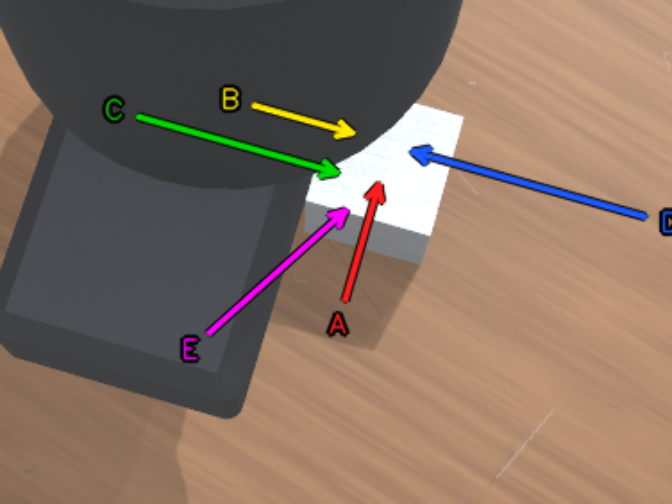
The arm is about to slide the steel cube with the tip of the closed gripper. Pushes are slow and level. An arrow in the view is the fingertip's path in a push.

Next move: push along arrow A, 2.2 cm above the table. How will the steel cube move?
It slides along with almost no turn.
